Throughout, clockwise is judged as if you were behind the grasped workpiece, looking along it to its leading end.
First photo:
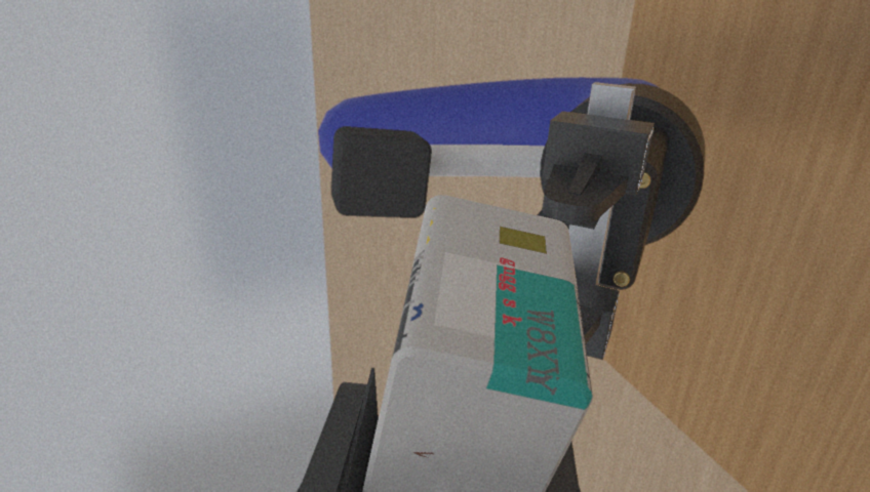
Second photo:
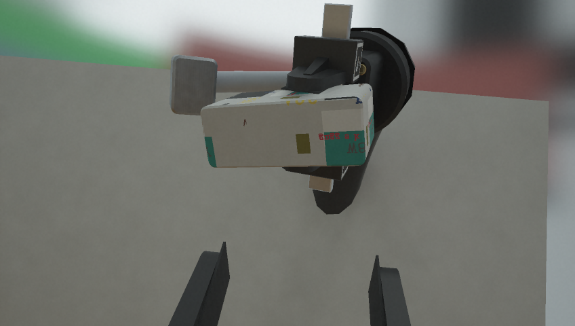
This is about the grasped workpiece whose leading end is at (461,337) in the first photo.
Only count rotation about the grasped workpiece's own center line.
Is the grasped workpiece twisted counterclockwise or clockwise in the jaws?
clockwise

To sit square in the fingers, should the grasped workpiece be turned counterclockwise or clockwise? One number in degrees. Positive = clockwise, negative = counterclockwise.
-10
